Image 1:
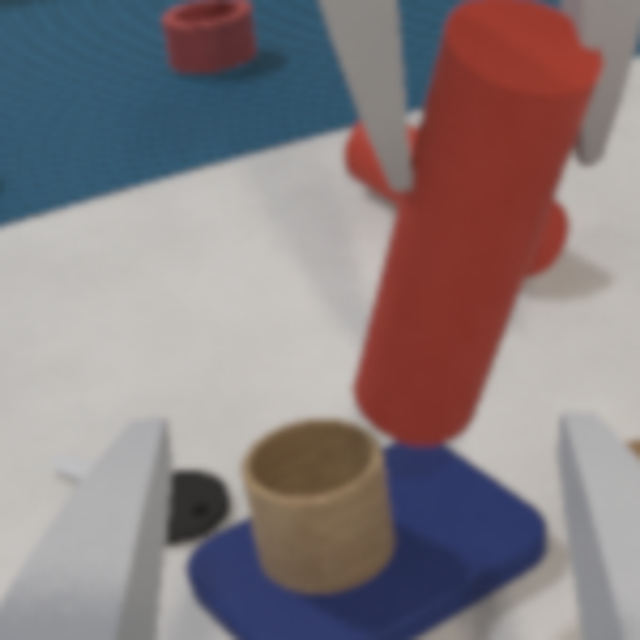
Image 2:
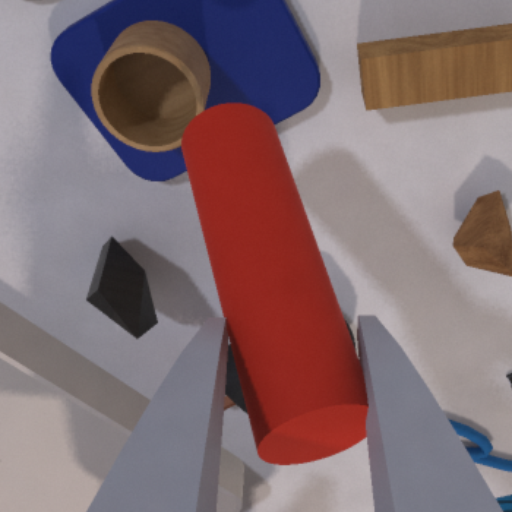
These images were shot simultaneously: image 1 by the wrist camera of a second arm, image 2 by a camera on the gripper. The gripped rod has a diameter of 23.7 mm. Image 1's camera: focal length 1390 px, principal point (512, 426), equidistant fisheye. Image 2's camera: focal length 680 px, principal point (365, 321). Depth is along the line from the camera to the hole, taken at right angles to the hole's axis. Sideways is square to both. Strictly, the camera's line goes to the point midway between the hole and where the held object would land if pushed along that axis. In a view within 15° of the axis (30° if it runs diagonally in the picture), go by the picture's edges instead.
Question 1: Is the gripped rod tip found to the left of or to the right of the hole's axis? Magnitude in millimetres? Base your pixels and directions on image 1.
Right, 21.3 mm

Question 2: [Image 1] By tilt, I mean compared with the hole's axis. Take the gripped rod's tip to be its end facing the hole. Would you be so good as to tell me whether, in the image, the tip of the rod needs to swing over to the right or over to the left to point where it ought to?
It needs to swing 14° over to the right.

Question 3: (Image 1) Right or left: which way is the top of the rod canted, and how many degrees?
Right, 14 degrees

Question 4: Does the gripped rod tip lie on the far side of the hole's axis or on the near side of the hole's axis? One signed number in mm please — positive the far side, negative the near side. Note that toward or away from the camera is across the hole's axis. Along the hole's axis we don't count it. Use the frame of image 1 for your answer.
-4.2

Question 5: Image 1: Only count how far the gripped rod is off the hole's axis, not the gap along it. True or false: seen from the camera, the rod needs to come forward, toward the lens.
False

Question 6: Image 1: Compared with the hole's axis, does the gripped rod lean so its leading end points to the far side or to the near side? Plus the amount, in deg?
Far side, 18 degrees
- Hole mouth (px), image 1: (311, 458)
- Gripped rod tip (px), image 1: (415, 395)
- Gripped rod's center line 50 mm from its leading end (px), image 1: (475, 199)
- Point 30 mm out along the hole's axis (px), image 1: (288, 326)
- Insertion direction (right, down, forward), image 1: [0.05, 0.81, 0.58]
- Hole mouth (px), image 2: (148, 101)
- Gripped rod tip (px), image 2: (229, 142)
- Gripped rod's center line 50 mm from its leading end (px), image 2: (278, 302)
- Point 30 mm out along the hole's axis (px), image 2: (126, 150)
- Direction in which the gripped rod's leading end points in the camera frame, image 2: [-0.31, -0.81, 0.50]
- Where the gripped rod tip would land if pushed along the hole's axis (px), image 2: (233, 120)
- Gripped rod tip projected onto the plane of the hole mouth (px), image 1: (422, 455)
